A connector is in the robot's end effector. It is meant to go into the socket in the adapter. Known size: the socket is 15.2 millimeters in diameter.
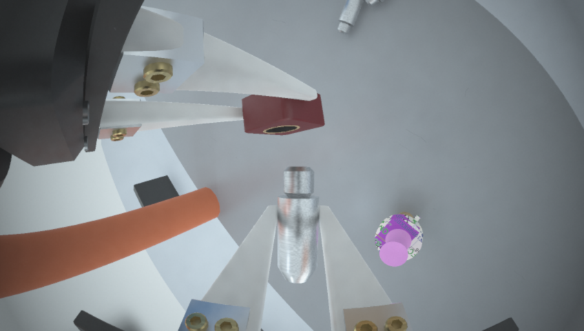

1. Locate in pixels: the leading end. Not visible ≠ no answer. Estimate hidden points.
(298, 166)

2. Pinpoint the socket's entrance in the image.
(281, 129)

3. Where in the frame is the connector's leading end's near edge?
(299, 166)

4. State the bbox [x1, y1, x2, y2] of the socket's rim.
[265, 125, 297, 132]

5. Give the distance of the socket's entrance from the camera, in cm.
11.1 cm

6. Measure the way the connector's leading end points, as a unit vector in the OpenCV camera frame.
[0.01, -1.00, 0.03]

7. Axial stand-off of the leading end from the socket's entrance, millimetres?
18.7 mm

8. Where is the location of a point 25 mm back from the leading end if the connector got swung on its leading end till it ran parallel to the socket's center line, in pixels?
(305, 219)

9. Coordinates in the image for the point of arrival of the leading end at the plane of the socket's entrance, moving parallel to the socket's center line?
(293, 127)

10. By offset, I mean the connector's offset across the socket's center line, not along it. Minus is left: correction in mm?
-5.9 mm

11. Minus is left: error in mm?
5.9 mm

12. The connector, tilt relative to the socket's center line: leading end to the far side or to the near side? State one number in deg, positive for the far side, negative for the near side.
+1

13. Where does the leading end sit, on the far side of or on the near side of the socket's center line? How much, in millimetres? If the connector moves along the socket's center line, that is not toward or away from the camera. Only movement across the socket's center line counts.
Hard to tell from this view: somewhere between 4.0 mm to the near side and 8.0 mm to the far side. A closer look or another angle would help.
